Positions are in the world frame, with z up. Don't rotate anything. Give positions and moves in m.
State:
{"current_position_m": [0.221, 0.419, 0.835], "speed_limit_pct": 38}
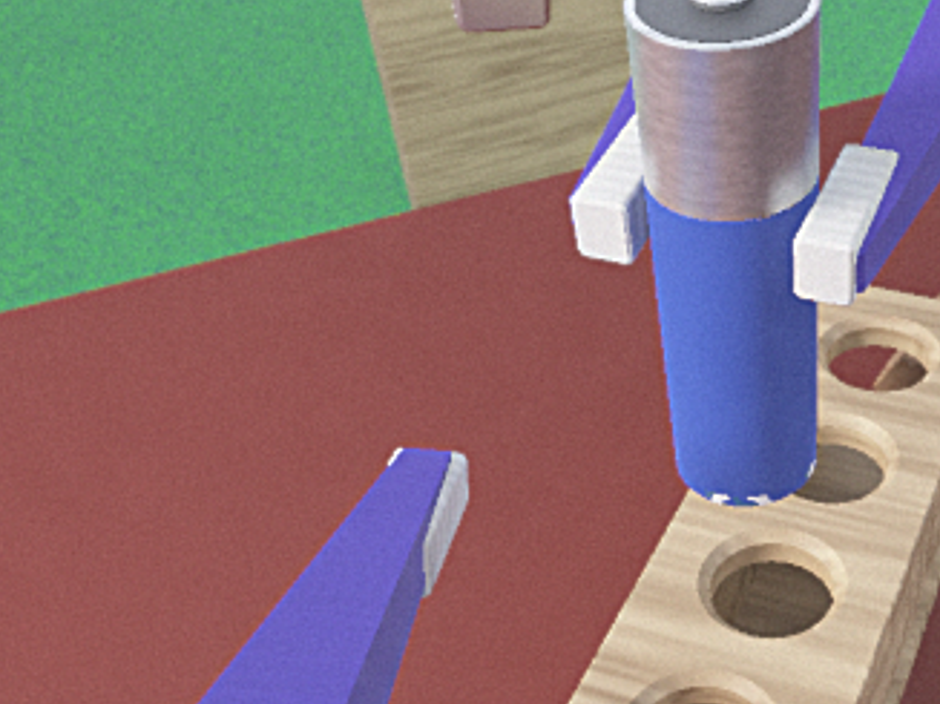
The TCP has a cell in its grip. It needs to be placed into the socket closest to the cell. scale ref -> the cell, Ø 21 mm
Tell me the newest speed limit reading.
38%
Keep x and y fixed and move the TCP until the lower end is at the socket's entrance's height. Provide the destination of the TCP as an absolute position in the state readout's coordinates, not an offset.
[0.221, 0.419, 0.803]
